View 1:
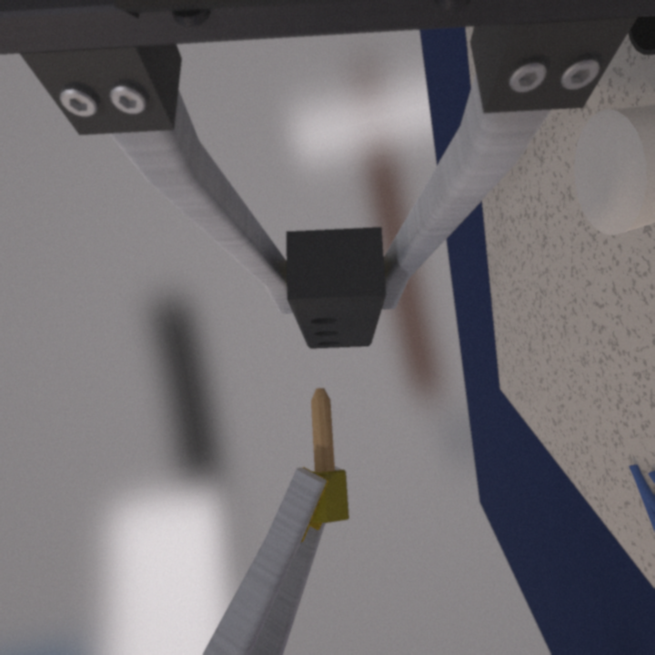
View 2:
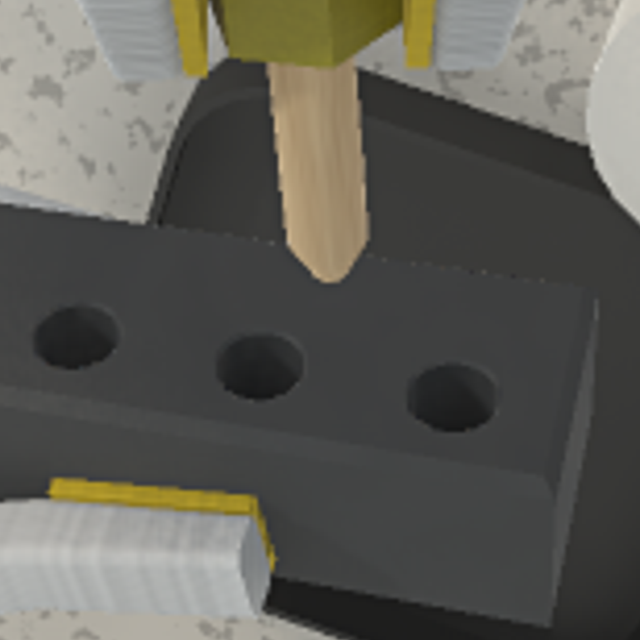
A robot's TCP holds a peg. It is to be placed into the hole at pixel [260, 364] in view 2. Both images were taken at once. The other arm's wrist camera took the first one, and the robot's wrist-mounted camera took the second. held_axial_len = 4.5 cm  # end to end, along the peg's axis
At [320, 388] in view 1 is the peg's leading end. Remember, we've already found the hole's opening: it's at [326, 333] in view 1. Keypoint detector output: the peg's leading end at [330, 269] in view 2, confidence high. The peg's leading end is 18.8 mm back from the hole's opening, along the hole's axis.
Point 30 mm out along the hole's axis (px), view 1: [329, 418]
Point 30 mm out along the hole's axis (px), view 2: [239, 141]
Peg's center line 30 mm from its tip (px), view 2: [306, 6]
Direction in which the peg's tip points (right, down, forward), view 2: [0.10, 0.75, 0.65]
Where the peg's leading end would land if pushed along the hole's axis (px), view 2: [338, 404]
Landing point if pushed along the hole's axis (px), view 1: [318, 338]
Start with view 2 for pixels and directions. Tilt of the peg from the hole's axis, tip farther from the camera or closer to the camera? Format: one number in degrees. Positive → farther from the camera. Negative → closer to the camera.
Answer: -2
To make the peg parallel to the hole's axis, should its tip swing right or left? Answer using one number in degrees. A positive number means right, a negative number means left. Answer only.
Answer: -1
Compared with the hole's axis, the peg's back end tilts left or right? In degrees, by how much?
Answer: Left, 1°
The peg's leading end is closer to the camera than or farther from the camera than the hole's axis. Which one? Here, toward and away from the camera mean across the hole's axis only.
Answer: Closer
